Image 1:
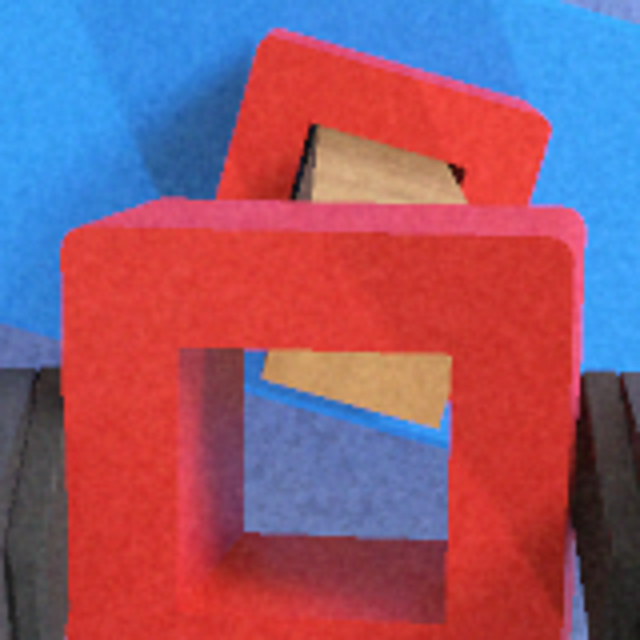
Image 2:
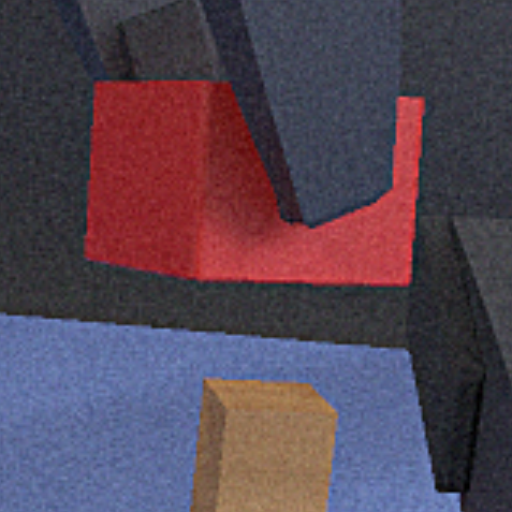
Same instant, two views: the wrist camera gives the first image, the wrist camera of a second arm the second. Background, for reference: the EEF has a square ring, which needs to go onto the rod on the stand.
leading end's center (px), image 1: (359,422)
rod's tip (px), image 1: (376,316)
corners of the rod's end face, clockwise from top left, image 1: (312,200), (492,253), (438,429), (261,379)
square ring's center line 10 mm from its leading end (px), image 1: (334,456)
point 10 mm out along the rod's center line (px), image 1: (379,346)
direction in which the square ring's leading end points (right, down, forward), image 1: [0.13, -0.21, 0.97]
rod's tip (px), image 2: (269,395)
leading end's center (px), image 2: (242,273)
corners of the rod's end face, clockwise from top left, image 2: (203,378), (308,382), (337,413), (226,409)
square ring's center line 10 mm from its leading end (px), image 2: (249,169)
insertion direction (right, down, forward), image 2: [-0.09, 0.97, 0.24]
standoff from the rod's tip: 12.2 mm
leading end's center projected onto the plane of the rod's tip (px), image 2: (230,393)
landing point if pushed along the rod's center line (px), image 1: (357,380)
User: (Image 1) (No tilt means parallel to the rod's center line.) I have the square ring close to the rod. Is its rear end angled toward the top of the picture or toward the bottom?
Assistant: Top
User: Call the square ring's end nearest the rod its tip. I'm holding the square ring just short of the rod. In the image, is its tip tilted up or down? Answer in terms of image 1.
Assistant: Down
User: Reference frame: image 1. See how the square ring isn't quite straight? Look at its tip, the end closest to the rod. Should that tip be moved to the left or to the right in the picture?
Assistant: Left
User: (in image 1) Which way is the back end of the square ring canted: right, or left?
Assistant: It's canted left.
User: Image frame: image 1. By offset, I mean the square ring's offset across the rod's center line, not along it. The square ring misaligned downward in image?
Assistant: Yes
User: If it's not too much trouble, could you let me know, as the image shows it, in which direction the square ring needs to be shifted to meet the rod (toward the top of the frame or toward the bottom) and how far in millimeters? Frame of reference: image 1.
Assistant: Toward the top of the frame, 3.8 mm
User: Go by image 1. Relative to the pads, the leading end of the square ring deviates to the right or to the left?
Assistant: right
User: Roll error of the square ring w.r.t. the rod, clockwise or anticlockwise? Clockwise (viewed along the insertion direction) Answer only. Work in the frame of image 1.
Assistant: anticlockwise
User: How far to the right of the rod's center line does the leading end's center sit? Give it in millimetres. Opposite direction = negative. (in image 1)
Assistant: -1.1
